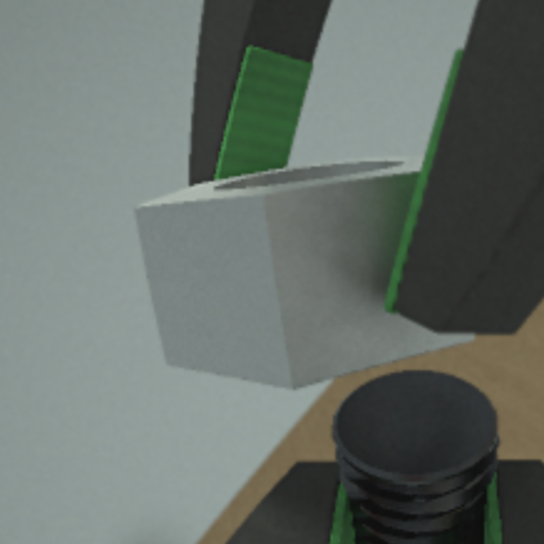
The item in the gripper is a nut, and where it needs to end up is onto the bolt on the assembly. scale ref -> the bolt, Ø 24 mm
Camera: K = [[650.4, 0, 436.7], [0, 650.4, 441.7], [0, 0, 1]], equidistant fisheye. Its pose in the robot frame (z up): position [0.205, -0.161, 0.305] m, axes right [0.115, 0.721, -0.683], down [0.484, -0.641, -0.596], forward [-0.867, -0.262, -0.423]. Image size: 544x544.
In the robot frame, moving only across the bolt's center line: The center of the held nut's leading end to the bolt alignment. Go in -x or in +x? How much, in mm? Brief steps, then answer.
Move right ≈ 10.7 mm, along [-0.01, 0.75, -0.66]
Move away from the camera ≈ -7.6 mm, along [-0.97, 0.15, 0.19]
x: 10.7 × -0.01 + -7.6 × -0.97 = 7.3 mm
Answer: +x, 7.3 mm
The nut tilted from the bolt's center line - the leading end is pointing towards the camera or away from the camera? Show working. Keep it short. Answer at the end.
If it were straight, the nut would be seen about 58° from end-on
It's seen about 73° from end-on
Its back end leans 73 - 58 = 15° away from the camera, so its leading end points towards the camera
Answer: towards
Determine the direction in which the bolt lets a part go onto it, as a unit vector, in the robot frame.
[-0.24, -0.64, -0.73]
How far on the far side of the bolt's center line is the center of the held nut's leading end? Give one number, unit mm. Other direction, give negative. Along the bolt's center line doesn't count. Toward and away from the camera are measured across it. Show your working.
Leading end at (327,323), bolt at (415,417)
Gap along the axis ≈ 11.6 mm
Pushed straight on, it lands at (336,390)
Its miss has a component of 34.3 px away from the camera
Scale that way ≈ 4.51 px/mm
Offset = 34.3 / 4.51 = 7.6 mm
Answer: 7.6
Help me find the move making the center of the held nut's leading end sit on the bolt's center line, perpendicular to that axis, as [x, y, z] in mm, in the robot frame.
[7.3, 6.9, -8.5]
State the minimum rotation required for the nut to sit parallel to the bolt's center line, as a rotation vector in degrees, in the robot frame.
[-2, 11, -10]
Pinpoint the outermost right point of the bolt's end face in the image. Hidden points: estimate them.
(492,410)
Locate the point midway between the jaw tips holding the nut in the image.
(314,260)
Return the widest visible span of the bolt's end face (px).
158 px
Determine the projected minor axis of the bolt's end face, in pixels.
104 px
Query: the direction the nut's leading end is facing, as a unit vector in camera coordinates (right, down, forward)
[0.07, 0.87, 0.48]
